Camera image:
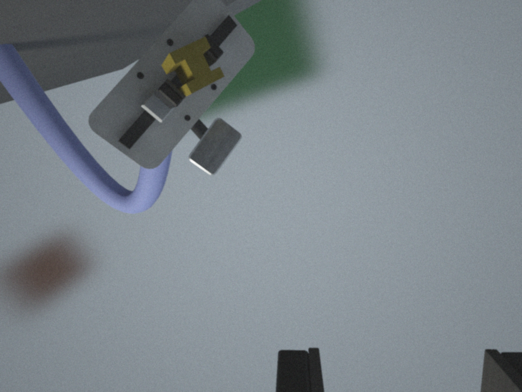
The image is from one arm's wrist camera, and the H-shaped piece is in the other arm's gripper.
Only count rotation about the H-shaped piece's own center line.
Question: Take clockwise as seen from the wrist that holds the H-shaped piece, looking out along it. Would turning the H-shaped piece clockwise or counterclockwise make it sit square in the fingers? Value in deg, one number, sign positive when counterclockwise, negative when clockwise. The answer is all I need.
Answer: -19.5
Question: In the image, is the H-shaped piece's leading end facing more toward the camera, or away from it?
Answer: toward
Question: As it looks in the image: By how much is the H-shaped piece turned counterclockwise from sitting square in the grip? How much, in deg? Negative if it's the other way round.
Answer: -19.5
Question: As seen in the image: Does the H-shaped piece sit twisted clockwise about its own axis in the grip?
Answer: yes
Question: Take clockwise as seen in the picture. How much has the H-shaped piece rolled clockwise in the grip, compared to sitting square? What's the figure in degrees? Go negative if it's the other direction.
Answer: 19.5
